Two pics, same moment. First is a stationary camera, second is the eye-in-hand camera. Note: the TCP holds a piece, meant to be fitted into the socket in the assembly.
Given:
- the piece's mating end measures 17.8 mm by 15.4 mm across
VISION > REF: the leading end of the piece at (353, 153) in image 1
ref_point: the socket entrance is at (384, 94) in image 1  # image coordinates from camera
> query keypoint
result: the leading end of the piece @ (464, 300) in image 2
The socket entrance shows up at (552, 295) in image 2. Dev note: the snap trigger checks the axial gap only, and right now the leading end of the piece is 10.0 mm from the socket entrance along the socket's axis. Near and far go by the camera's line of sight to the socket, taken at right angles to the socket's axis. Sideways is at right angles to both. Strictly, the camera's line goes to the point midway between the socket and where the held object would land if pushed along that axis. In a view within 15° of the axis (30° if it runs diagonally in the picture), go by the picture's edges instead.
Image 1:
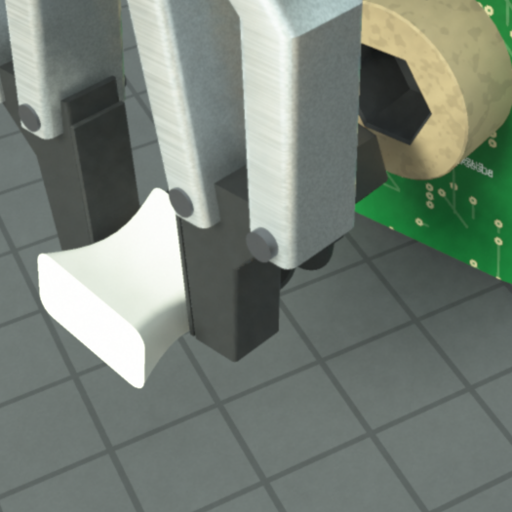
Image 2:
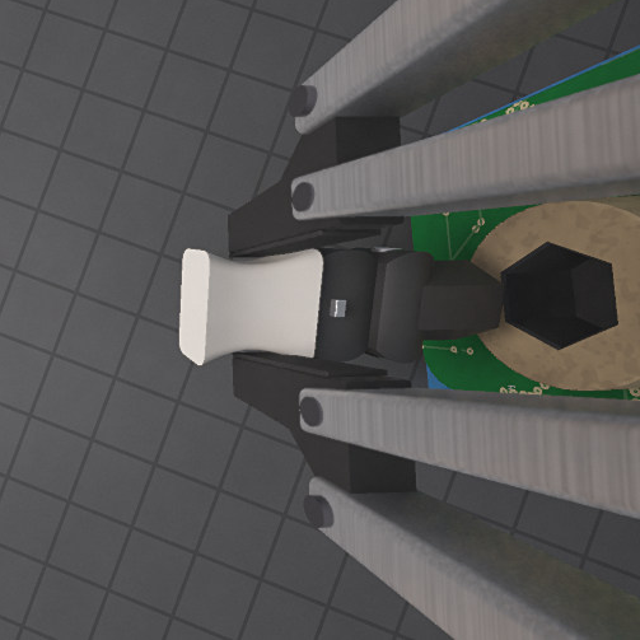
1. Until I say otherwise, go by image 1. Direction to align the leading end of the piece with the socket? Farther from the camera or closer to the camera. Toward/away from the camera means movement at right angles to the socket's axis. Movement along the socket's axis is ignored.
Closer

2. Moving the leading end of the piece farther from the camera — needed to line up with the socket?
No

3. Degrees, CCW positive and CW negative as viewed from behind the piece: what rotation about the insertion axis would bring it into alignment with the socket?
11°

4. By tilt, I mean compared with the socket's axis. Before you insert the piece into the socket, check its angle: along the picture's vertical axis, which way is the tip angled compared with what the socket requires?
Down

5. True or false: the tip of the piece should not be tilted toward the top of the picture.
False
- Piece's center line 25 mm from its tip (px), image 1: (255, 215)
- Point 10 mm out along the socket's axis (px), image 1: (349, 120)
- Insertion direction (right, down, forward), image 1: [0.58, -0.54, 0.61]
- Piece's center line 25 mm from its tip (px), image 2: (353, 302)
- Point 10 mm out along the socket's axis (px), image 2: (499, 298)
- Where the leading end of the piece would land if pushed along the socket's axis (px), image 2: (513, 297)
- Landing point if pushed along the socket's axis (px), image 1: (387, 127)
